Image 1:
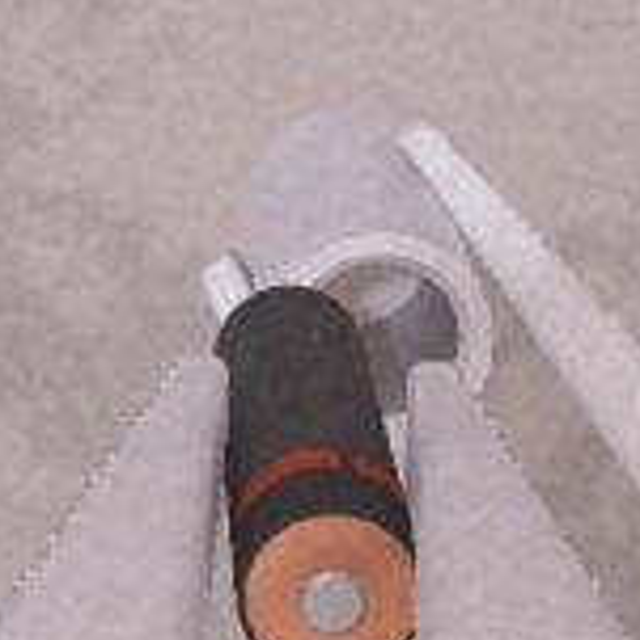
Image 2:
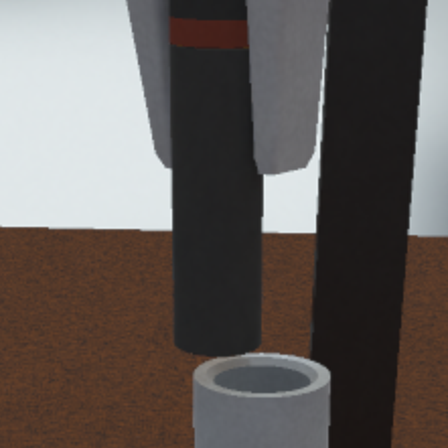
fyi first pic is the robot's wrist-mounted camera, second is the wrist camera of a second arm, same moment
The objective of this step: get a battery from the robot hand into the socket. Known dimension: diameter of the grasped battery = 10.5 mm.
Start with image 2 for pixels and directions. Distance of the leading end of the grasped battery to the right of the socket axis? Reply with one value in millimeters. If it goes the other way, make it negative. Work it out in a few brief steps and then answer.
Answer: Tip at (217, 345), socket at (262, 374)
Gap along the axis ≈ 2.3 mm
Pushed straight in, it lands at (217, 363)
Its miss has a component of 44.4 px to the left
Scale that way ≈ 8.4 px/mm
Offset = 44.4 / 8.4 = 5.3 mm
Final answer: -5.3
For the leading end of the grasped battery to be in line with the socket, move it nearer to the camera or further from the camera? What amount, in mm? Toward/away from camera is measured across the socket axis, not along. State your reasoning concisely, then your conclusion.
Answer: Image 2: tip at (217, 345), socket at (262, 374)
Image 1: tip at (288, 355), socket at (379, 343)
Let g be the gap along the axis, d the offset away from image 2's camera, and s the offset to the right in image 2
s ≈ -5.3 mm
In image 2 it looks 3.4 mm out along the axis: 0.95 g + 0.32 d + 0.01 s = 3.4
In image 1 it looks -1.0 mm out along the axis: 0.31 g - 0.9 d - 0.32 s = -1.0
Solving: g = 2.4 mm, d = 3.8 mm
Final answer: Nearer, 3.8 mm
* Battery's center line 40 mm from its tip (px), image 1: (327, 569)
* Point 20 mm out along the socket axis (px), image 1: (406, 436)
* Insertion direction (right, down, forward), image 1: [-0.08, -0.26, 0.96]
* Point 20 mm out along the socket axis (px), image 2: (264, 205)
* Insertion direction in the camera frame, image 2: [-0.03, 0.93, 0.37]
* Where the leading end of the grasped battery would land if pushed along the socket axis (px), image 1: (287, 345)
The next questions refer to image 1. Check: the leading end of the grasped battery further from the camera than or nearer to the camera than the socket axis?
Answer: Nearer
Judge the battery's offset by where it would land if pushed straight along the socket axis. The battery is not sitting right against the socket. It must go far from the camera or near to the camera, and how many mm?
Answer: Far from the camera, by 1.5 mm.
